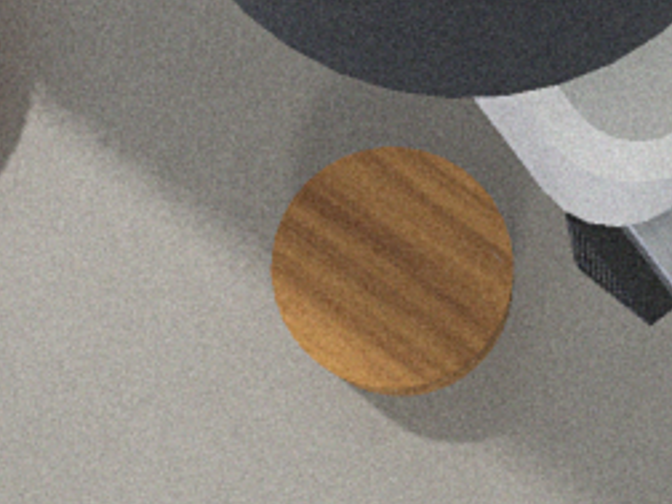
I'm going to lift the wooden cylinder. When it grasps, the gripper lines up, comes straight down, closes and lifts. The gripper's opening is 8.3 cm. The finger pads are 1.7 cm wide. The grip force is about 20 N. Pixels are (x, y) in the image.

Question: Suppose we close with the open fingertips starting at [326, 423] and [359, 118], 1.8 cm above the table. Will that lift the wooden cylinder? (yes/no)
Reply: yes
